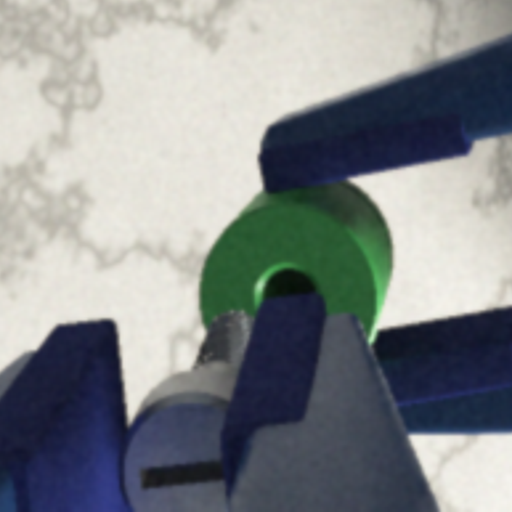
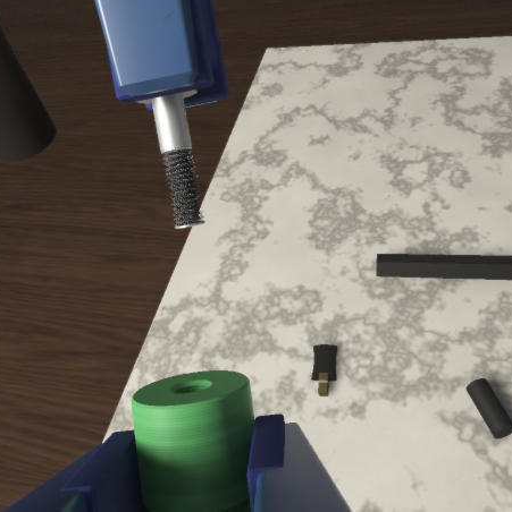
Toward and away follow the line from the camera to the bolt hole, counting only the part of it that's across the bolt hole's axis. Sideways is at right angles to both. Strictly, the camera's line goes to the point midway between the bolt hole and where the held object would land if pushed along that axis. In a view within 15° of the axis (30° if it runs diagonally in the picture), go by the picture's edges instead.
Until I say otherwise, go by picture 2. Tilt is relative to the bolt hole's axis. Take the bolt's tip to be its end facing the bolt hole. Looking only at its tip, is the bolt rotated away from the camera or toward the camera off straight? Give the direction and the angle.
Away from the camera, 4°

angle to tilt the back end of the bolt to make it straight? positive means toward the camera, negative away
-4°

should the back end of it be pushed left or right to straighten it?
right

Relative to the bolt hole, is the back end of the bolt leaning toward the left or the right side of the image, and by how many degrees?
Toward the left side, 3 degrees

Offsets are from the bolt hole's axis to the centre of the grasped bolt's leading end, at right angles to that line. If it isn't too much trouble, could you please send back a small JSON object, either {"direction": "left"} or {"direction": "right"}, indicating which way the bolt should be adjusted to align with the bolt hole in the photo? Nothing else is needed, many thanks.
{"direction": "left"}

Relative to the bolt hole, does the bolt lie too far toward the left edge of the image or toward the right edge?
It lies too far toward the right edge.

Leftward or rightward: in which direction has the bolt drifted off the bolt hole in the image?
Rightward
